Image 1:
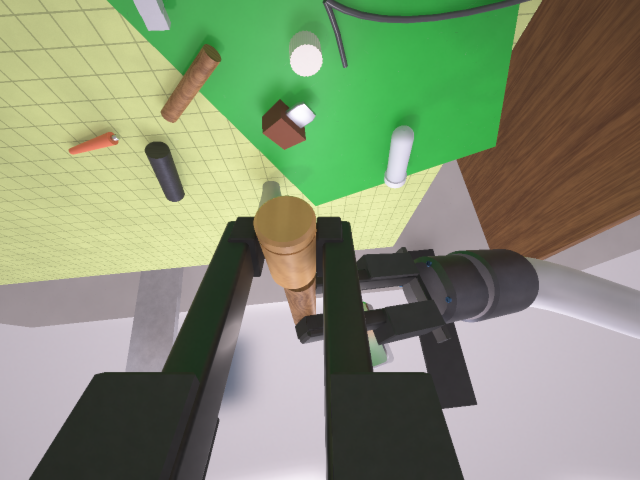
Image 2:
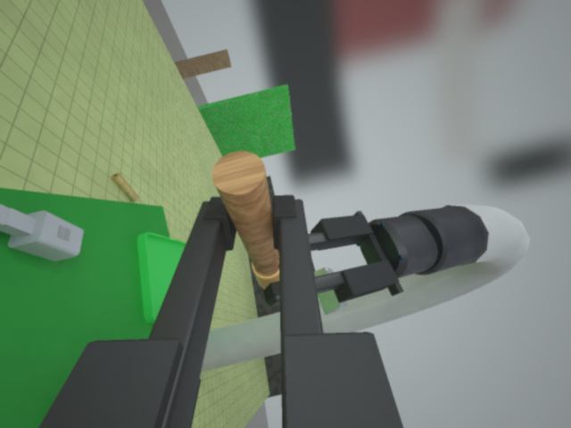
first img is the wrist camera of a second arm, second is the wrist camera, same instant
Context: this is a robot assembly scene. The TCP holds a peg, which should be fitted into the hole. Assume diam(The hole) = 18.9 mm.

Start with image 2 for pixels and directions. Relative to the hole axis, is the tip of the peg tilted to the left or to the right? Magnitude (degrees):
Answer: 2° right
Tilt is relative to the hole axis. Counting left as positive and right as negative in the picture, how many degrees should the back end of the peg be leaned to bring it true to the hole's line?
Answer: -2°
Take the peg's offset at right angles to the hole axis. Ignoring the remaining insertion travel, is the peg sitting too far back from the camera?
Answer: No.
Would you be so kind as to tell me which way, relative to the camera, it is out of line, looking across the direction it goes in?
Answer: Toward the camera
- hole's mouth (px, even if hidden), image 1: (293, 266)
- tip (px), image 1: (298, 275)
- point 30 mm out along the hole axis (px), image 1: (297, 289)
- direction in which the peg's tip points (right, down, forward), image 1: [0.01, -0.48, -0.88]
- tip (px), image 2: (266, 260)
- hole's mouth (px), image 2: (267, 263)
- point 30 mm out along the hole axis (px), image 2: (264, 248)
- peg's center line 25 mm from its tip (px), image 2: (262, 247)
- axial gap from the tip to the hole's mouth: 11.0 mm
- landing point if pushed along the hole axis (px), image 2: (267, 265)
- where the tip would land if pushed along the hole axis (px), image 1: (296, 266)
